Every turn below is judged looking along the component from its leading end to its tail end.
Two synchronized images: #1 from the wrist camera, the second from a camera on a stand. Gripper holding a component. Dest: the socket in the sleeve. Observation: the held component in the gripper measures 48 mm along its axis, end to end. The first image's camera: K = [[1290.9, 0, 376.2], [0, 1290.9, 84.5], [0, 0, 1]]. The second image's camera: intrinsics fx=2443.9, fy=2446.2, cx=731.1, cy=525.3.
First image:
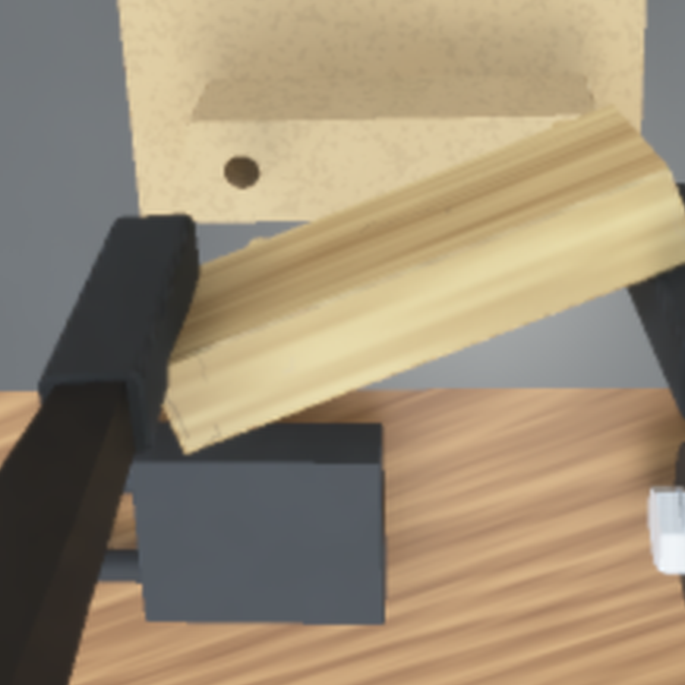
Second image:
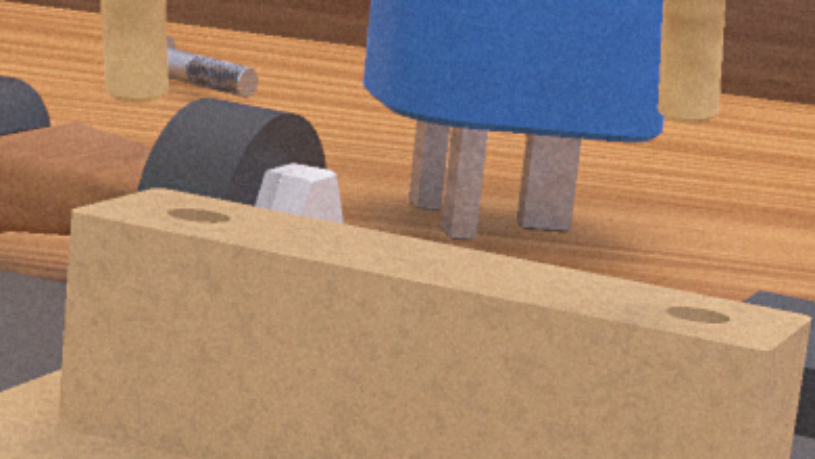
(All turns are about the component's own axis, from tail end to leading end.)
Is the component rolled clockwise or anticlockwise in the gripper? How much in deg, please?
Clockwise, 18.5°
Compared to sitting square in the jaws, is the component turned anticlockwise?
No
